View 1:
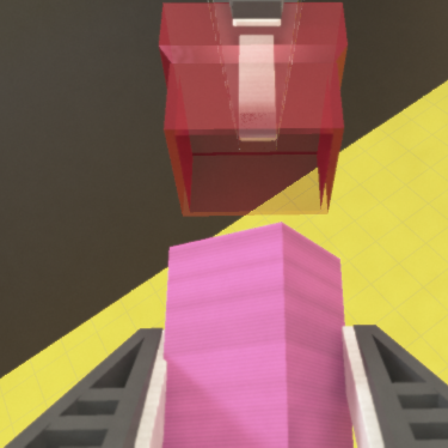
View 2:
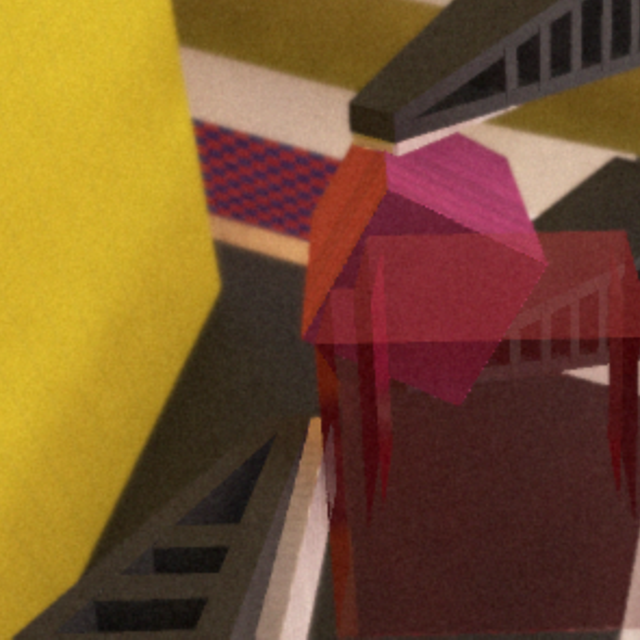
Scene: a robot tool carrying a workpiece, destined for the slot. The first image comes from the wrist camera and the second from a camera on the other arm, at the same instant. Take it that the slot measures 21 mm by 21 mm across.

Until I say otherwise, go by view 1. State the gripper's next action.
Tilt the workpiece's tail end 7° toward the camera, pivoting on its tip. Roll it 31° clockwise, as seen from its tail end. Shift the workpiece 7.4 mm toward the camera. Then guide it straight in.
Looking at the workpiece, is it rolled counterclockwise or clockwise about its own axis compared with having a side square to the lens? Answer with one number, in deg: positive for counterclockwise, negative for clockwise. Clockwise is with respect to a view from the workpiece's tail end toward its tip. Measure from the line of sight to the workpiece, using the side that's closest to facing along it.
31
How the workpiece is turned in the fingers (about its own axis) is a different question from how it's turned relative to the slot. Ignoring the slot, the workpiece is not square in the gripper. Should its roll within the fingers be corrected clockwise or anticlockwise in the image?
Clockwise
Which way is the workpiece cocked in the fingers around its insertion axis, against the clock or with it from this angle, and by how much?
Against the clock, 31°
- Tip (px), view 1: (257,253)
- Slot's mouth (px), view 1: (255,176)
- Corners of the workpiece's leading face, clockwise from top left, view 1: (169,247), (281,221), (340,258), (239,277)
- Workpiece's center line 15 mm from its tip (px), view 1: (258,357)
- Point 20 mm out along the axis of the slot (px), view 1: (256,308)
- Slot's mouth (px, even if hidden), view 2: (498,346)
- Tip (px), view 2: (425,301)
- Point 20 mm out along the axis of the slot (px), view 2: (496,255)
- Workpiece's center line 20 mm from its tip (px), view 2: (414,223)
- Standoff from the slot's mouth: 8.7 mm
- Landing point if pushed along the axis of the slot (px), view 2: (420,345)
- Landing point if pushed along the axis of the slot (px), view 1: (257,201)
